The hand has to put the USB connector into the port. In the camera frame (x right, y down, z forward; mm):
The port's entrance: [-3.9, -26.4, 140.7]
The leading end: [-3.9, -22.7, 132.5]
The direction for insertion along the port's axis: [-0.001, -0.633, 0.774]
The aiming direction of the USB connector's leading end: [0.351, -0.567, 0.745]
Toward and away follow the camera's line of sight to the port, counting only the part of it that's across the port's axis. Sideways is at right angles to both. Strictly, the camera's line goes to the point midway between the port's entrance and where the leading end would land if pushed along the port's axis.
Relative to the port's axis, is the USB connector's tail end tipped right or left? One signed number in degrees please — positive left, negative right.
20.7

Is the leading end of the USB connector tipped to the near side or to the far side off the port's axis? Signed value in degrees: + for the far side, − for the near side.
0.8

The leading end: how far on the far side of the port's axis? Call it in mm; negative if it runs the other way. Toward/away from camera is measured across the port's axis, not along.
-2

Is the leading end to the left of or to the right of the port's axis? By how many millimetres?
0 mm
